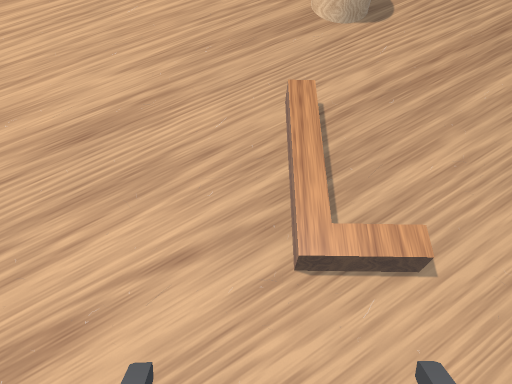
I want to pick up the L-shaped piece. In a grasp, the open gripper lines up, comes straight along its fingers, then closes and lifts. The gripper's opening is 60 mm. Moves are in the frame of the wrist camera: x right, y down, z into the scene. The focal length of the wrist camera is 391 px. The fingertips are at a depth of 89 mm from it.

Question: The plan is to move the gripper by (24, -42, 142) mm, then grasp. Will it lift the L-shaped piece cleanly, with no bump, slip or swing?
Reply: Yes.

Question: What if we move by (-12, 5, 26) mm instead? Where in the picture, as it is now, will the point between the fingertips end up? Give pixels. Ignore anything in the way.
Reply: (239, 347)

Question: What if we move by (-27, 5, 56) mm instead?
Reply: (200, 315)
